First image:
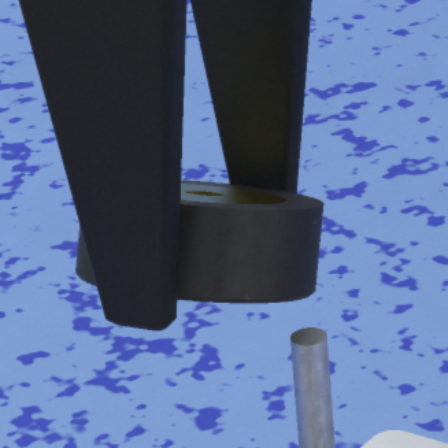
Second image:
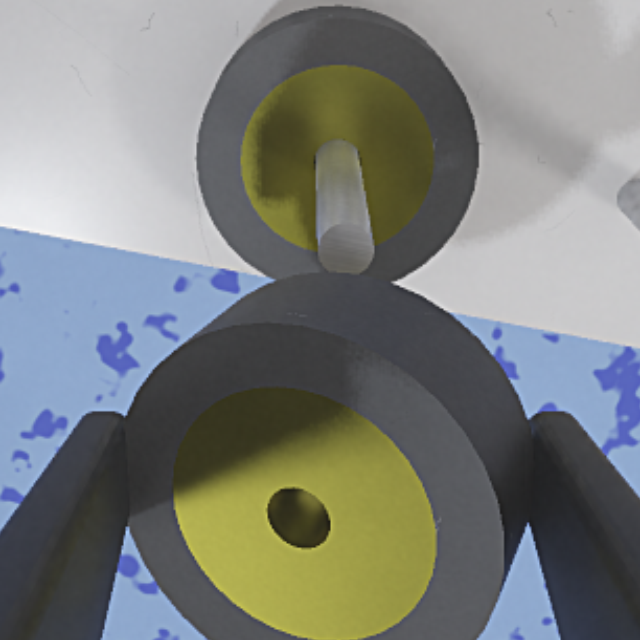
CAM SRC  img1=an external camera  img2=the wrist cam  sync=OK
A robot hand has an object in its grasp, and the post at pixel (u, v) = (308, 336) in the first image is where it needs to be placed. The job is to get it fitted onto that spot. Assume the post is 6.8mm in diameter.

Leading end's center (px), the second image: (352, 445)
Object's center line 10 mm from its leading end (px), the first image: (201, 231)
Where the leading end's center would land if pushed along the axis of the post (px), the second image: (350, 413)
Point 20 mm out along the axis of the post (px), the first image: (301, 240)
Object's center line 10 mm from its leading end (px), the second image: (322, 485)
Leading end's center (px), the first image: (196, 284)
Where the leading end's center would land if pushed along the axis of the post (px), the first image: (199, 322)

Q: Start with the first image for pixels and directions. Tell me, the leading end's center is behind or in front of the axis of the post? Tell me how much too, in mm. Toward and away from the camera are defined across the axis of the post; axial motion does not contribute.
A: 9.5 mm behind

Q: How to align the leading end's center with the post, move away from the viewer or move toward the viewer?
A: Toward

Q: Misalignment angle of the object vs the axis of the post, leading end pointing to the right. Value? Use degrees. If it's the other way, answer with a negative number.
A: -10

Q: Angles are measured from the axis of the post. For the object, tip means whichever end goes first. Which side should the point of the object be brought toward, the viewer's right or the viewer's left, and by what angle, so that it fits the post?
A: The viewer's right, 10°
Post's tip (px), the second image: (345, 250)
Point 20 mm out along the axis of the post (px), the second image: (351, 313)

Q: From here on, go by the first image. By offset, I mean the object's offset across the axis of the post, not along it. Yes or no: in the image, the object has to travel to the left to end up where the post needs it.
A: No

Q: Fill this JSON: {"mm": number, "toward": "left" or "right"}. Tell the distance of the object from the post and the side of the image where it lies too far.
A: {"mm": 19.8, "toward": "left"}

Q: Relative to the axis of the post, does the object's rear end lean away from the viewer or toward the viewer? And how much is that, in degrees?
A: 20° away

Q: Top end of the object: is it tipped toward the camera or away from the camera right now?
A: away
